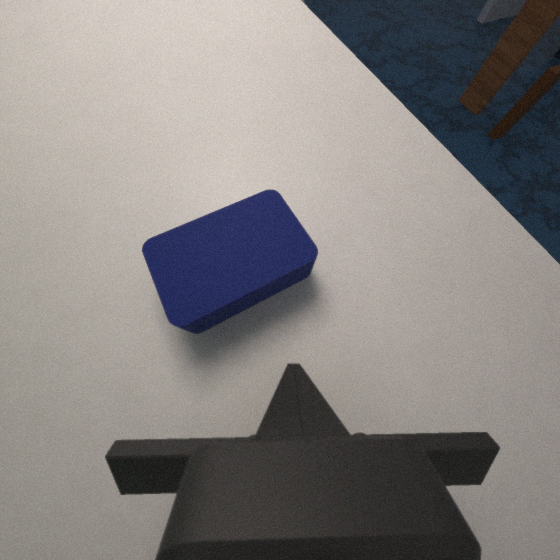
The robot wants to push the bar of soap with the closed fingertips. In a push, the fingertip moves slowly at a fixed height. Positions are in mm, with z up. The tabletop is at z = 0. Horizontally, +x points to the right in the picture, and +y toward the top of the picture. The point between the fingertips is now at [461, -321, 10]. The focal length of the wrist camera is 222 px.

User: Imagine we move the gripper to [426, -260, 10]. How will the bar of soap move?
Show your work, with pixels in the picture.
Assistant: The push goes from [293, 366] to [237, 265].
In the picture, it goes mostly up.
The center of mass is at [234, 259].
The push's line passes through the center of mass.
Pushing up, through the center of mass, slides it with almost no turn.
Answer: It slides along with almost no turn.
